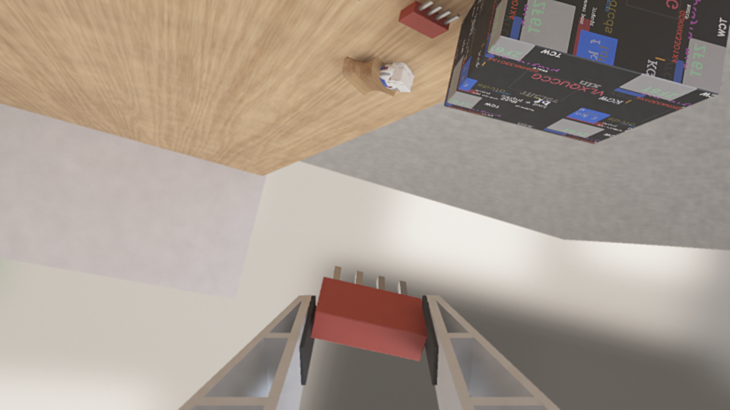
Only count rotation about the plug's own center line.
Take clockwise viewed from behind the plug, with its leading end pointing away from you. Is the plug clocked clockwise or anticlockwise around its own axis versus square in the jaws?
Clockwise
